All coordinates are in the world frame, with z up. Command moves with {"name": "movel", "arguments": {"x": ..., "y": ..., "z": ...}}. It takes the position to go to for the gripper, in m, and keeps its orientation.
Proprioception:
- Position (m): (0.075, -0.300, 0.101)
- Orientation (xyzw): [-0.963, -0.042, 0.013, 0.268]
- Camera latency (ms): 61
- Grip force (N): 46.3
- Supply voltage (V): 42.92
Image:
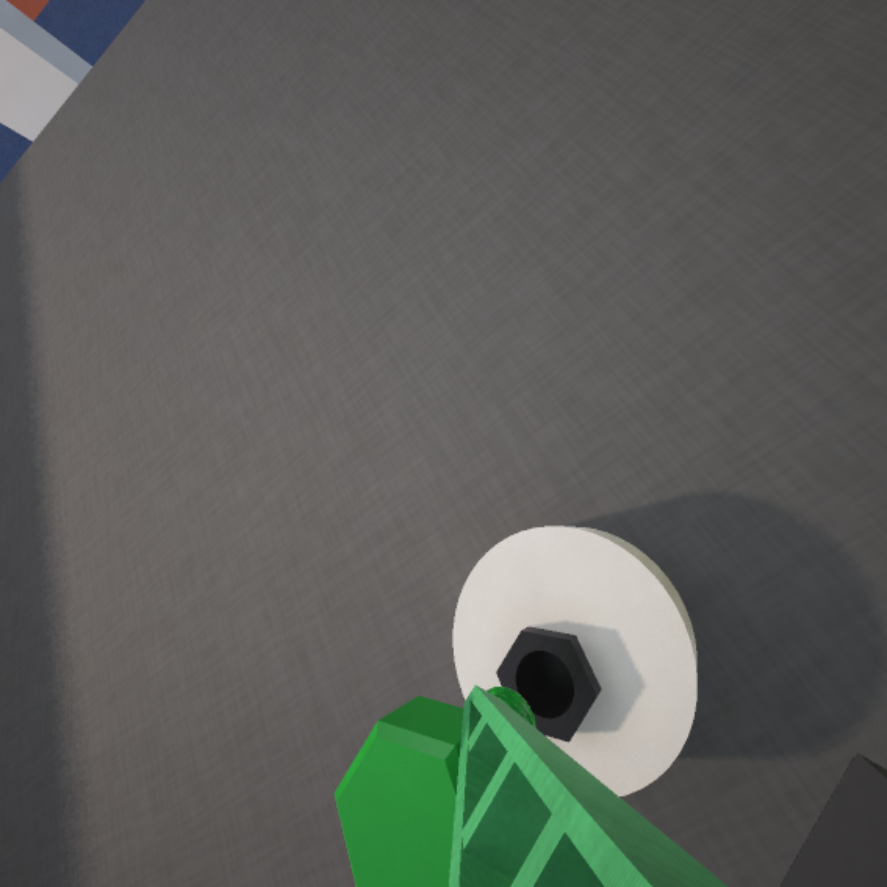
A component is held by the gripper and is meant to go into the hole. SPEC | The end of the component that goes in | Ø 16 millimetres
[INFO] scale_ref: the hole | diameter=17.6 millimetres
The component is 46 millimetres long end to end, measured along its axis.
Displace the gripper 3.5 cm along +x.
{"name": "movel", "arguments": {"x": 0.110, "y": -0.300, "z": 0.101}}
